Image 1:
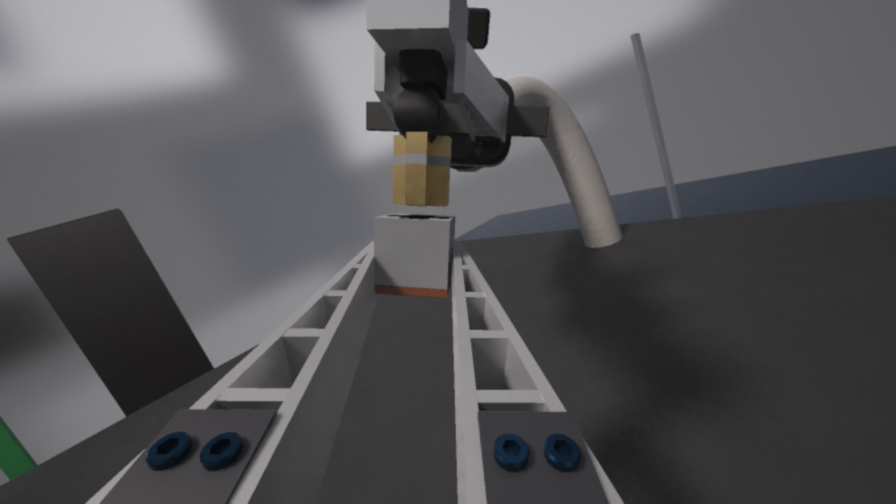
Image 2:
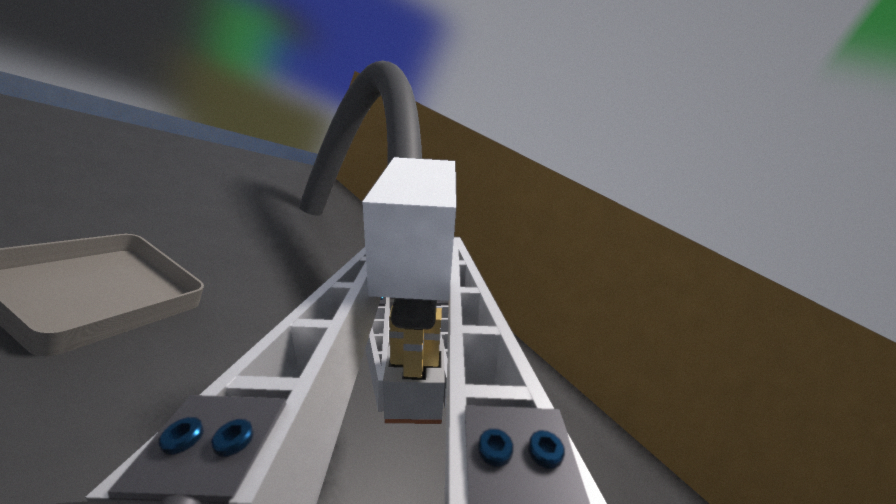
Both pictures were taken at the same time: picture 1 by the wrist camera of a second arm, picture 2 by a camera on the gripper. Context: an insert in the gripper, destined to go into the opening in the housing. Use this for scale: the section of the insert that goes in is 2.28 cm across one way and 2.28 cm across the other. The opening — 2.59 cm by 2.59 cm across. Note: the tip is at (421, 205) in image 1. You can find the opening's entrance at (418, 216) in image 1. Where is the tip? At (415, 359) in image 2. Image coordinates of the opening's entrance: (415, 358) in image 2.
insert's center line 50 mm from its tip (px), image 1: (424, 81)
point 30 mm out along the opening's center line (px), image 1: (420, 142)
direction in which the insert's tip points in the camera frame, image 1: [-0.04, 0.99, 0.15]
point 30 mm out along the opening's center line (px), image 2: (416, 310)
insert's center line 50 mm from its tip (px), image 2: (416, 270)
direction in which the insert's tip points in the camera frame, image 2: [-0.06, 0.89, 0.45]
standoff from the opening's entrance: 4.6 mm
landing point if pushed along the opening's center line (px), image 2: (415, 366)
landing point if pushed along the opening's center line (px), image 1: (420, 216)
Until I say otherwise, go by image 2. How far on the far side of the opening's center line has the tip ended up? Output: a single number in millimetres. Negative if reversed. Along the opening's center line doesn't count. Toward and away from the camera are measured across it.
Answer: -4.6
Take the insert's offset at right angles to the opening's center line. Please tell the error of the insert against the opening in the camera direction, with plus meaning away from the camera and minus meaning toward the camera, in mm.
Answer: -4.6 mm
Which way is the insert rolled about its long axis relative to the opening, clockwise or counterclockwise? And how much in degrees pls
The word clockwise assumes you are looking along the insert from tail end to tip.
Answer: clockwise, 2°
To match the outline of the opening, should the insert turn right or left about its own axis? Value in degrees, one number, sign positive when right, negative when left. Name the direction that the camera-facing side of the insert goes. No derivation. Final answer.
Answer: 2
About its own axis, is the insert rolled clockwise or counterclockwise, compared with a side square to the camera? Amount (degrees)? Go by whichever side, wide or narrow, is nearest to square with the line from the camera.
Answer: clockwise, 5°
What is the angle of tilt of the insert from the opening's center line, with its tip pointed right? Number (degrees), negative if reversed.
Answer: 0
